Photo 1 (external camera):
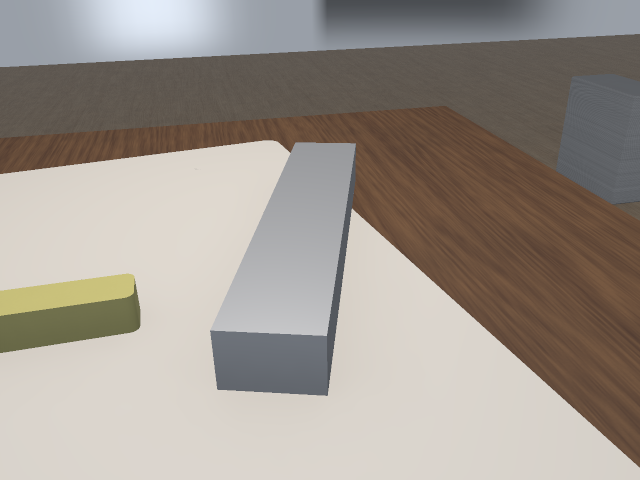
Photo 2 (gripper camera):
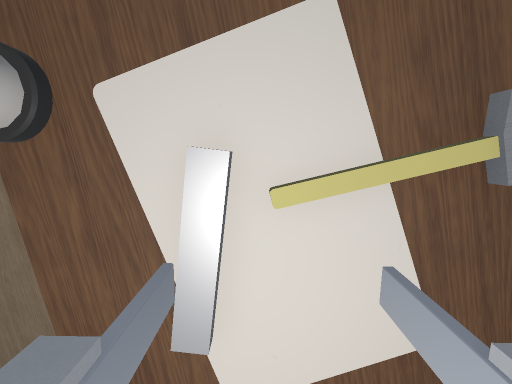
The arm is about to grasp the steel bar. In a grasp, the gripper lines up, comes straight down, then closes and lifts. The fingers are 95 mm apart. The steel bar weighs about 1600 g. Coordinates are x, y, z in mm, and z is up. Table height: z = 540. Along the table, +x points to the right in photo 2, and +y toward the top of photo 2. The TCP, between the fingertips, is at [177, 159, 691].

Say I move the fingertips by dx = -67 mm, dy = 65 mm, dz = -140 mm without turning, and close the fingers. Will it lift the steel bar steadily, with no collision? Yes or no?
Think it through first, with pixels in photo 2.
Open fingertips: [146, 146] and [246, 147]
Their height above the table: 11 mm
Way in: clear.
The fingers overlap it by 14 mm from their tips.
Width at the pads: 38 mm
Once gripped, the pads press on it head-on.
Weight: about 1600 g
Center of mass: [201, 252], 102 mm horizontally from the middle of where it's gripped
That's more twist than the pads can resist.
Answer: No
